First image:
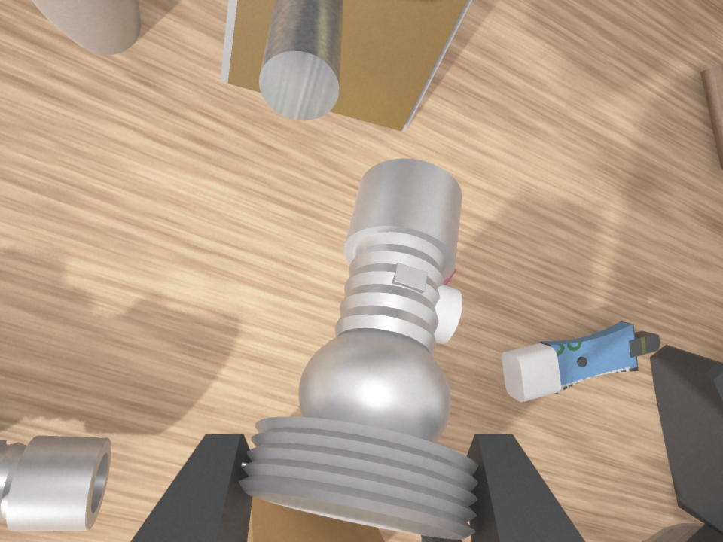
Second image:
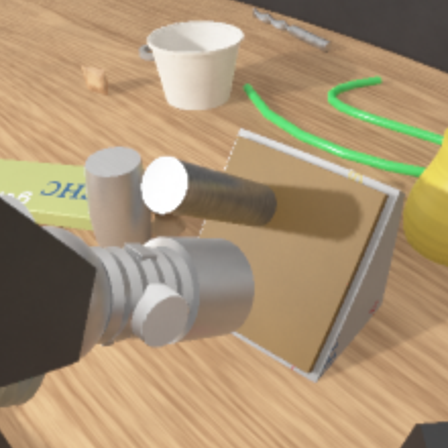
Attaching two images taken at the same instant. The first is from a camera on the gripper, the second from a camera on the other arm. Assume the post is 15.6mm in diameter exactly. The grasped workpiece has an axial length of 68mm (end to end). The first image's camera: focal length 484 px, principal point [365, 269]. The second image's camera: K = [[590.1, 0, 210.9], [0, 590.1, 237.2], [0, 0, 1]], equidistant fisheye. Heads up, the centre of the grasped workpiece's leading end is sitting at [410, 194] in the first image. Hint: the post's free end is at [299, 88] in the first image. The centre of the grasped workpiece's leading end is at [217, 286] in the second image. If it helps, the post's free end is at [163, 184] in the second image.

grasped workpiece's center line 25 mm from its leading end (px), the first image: [393, 286]
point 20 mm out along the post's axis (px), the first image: [290, 159]
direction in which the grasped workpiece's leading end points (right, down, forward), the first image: [0.18, -0.84, 0.50]
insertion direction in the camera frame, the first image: [0.00, -0.83, 0.56]
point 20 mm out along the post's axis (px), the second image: [114, 173]
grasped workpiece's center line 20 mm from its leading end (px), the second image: [156, 291]
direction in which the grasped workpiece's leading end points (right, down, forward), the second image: [0.69, 0.01, 0.72]
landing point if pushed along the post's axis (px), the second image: [226, 286]
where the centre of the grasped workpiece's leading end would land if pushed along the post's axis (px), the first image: [409, 180]
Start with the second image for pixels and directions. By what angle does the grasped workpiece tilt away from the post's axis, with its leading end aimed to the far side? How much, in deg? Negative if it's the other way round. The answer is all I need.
-10
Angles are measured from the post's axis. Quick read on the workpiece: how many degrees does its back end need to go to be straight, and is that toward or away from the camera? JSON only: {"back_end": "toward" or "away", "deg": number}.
{"back_end": "toward", "deg": 10}
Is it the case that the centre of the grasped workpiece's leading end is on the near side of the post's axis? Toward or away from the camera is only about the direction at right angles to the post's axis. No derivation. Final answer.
yes
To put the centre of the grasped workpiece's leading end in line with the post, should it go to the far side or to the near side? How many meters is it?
0.024 m to the far side
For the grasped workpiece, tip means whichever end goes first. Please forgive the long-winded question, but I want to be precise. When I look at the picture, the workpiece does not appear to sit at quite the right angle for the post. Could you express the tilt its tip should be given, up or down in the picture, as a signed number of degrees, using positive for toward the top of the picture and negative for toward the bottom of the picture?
-4°
